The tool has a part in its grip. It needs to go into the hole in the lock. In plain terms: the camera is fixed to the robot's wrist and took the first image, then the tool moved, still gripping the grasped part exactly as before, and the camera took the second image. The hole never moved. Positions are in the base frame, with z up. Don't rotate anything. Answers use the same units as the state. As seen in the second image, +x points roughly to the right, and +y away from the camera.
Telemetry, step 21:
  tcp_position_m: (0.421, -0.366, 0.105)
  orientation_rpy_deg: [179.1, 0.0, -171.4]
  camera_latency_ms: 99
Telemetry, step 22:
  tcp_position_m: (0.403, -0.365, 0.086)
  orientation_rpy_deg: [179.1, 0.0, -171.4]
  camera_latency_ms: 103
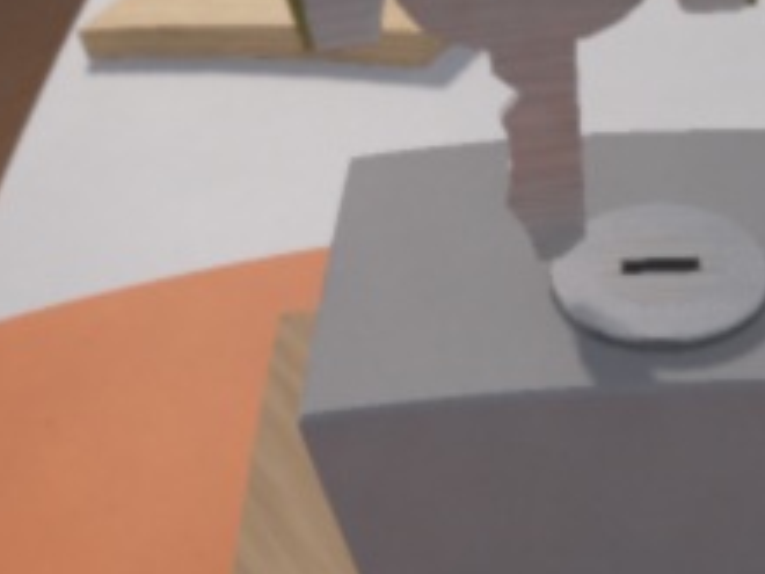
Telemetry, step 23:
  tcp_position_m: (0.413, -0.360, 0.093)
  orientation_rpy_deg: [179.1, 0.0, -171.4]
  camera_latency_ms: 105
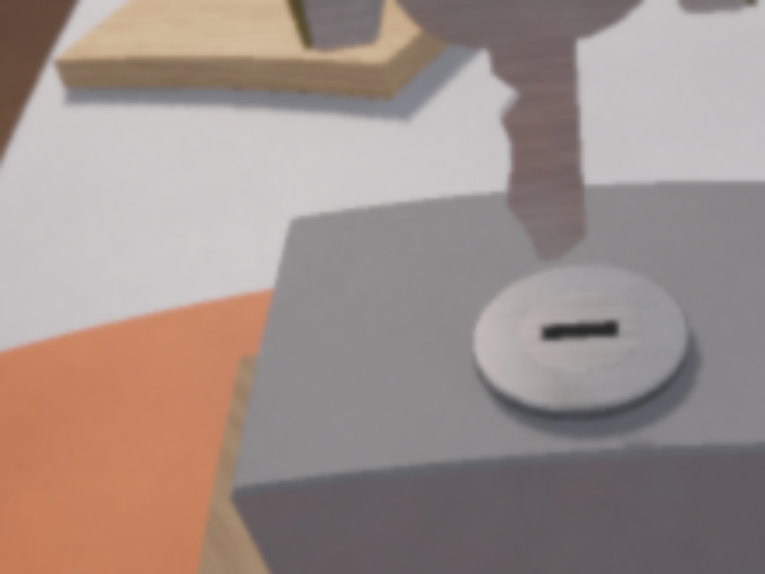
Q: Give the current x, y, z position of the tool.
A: (0.413, -0.360, 0.093)

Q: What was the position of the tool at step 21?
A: (0.421, -0.366, 0.105)

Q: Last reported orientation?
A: [179.1, 0.0, -171.4]
